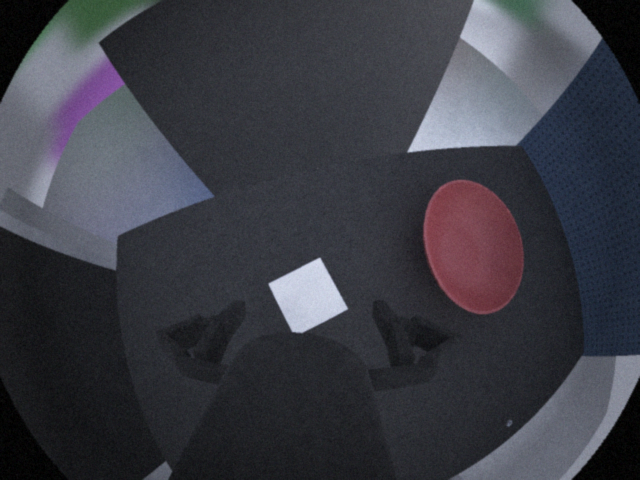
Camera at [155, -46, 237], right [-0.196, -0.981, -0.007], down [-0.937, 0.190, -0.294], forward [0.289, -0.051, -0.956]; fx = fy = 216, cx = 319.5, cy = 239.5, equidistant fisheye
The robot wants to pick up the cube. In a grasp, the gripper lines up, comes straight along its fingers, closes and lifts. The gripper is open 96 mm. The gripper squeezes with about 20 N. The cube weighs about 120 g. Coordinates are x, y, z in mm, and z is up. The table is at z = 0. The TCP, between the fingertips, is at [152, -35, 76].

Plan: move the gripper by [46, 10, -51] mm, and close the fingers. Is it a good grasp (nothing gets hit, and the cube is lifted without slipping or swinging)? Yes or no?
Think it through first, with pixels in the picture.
Open fingertips: [247, 265] and [341, 265]
Their height above the table: 25 mm
Way in: clear.
The fingers overlap it by 32 mm from their tips.
They meet a corner or a slope.
That's too steep for friction to hold.
Answer: No
